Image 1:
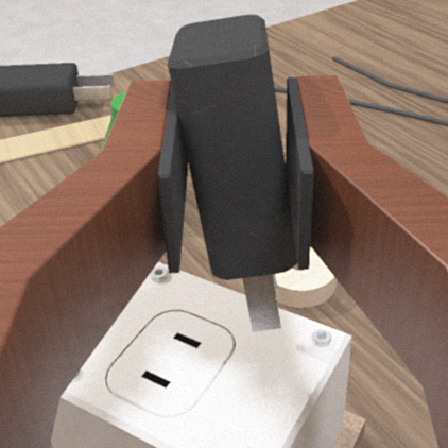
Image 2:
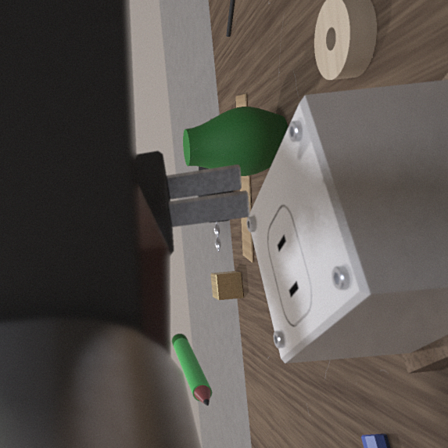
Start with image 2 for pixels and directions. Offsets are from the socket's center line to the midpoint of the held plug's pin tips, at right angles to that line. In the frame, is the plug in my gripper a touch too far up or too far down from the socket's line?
up

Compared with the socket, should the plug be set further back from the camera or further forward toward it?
Further back

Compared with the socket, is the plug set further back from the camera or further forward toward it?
Further forward

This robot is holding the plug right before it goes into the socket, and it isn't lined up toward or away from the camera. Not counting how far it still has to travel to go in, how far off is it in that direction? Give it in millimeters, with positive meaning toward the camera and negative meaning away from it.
+9.7 mm

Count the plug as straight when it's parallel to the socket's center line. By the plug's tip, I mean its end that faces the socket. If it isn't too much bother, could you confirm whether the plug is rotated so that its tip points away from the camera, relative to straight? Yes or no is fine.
No

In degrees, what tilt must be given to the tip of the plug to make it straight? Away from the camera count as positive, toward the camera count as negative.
+10°

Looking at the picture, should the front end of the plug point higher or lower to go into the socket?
lower

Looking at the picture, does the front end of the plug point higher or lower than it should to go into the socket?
higher

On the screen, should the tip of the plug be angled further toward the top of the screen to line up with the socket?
No
